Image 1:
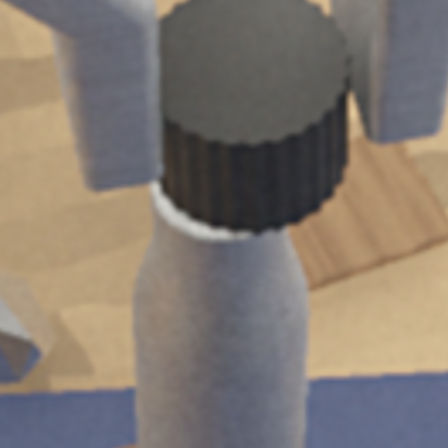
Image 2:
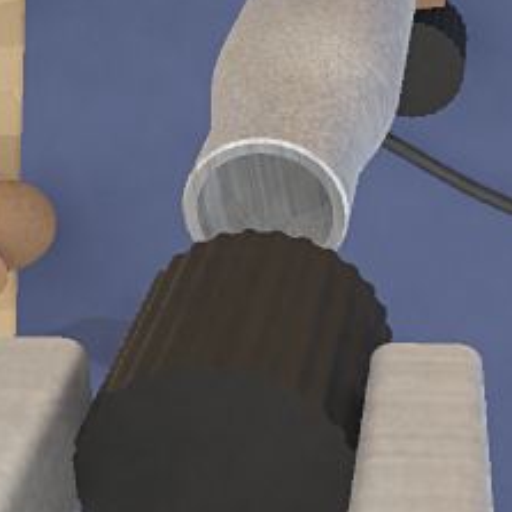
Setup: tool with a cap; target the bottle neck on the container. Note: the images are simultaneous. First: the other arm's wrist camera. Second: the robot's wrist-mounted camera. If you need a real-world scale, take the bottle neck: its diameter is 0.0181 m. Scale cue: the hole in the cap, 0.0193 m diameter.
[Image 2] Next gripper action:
Move the cap 3.9 mm left and 4.6 mm towards the camera. Then push it straight on.
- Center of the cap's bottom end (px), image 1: [248, 152]
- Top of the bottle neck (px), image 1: [220, 182]
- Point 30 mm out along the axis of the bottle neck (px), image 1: [220, 31]
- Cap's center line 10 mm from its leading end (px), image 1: [246, 102]
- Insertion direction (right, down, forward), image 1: [0.05, 0.67, 0.74]
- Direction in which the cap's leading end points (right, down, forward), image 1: [0.08, 0.66, 0.75]
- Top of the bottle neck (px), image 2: [265, 213]
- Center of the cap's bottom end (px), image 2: [266, 337]
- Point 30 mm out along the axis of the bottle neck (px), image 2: [193, 428]
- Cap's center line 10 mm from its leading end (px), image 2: [241, 414]
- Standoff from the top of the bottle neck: 12.6 mm
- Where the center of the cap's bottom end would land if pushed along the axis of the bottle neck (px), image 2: [289, 256]
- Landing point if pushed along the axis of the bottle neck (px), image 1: [248, 213]
